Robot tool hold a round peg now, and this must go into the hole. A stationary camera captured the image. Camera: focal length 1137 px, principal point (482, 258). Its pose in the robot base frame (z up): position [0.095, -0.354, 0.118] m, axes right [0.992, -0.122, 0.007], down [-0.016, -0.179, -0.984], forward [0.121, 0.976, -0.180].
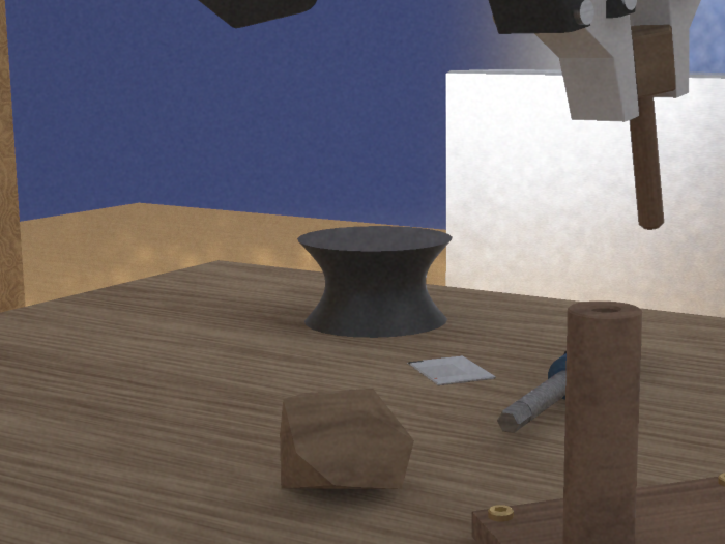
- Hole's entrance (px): (604, 308)
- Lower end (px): (651, 227)
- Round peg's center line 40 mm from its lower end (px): (635, 44)
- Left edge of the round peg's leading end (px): (643, 227)
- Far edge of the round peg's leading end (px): (651, 224)
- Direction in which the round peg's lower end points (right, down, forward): [0.13, 0.94, 0.32]
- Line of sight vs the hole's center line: 77°
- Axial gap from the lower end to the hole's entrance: 16 mm
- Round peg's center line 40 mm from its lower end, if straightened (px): (658, 40)
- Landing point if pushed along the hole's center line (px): (649, 300)
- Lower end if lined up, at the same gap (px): (606, 232)
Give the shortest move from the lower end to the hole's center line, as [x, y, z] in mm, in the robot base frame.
[-11.7, -6.9, 0.0]
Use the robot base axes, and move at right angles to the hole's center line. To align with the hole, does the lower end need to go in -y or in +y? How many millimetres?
-y, 7 mm
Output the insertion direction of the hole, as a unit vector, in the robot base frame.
[0.00, 0.00, -1.00]
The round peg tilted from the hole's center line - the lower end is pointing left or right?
Right
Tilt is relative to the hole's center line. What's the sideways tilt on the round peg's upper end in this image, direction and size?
Left, 7°
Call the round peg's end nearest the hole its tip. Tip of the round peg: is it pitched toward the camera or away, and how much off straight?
Away, 10°
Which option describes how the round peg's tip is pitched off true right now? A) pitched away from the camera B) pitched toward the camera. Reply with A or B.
A
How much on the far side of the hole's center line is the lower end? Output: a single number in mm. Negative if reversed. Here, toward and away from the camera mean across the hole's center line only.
10
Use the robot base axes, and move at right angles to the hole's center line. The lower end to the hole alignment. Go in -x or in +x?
-x
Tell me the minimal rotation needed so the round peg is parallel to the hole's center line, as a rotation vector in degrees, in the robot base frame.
[-8, 9, 0]
